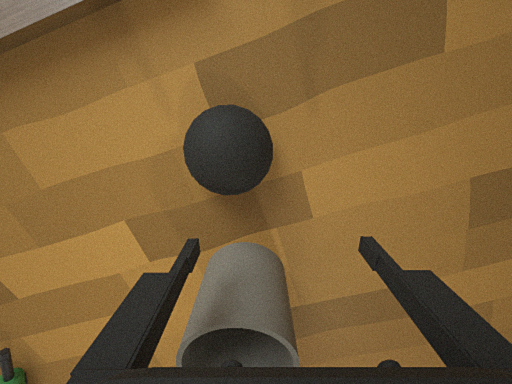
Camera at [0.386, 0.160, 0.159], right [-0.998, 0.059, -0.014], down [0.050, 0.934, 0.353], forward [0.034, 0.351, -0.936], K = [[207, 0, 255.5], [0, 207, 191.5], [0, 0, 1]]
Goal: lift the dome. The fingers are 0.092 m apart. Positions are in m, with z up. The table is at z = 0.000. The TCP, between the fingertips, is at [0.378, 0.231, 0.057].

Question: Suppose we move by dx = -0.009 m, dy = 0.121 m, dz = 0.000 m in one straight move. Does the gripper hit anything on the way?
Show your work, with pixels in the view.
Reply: Path of the gripper's tip: [278, 244] to [293, 374]
Height above the table: 0.057 m to 0.057 m
After 0.037 m, a finger hits the mug at [213, 299].
Answer: Yes
